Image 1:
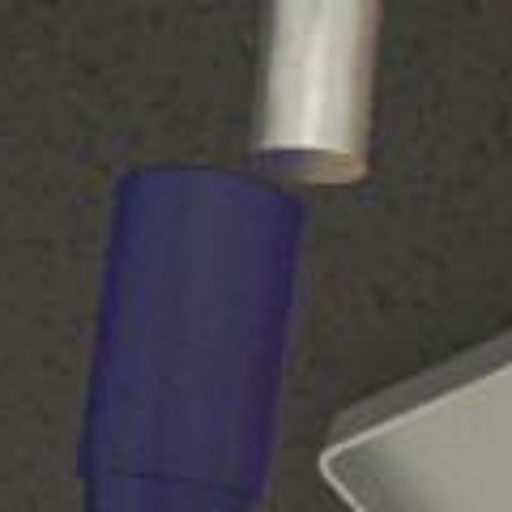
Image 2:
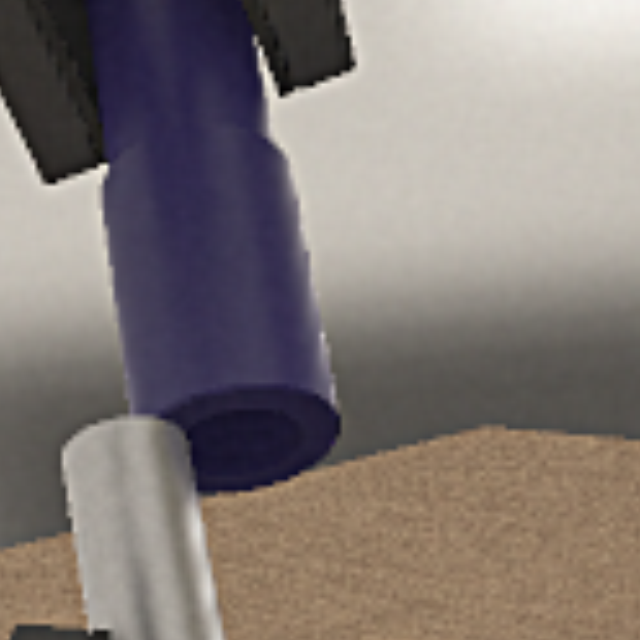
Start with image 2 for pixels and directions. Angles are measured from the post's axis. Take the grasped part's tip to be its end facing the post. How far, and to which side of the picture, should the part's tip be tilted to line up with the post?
2° to the right
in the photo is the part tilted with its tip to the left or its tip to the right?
left
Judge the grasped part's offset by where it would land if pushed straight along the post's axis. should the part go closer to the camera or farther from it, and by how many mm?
closer to the camera, 4.1 mm
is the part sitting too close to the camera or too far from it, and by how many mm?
too far from the camera, 4.1 mm
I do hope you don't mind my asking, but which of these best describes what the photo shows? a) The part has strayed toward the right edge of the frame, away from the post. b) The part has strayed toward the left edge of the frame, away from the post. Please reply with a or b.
a
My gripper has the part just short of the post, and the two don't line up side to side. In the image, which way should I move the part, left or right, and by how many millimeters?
Left, 8.5 mm
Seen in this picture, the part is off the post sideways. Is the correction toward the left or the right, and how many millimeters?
Toward the left, 8.5 mm
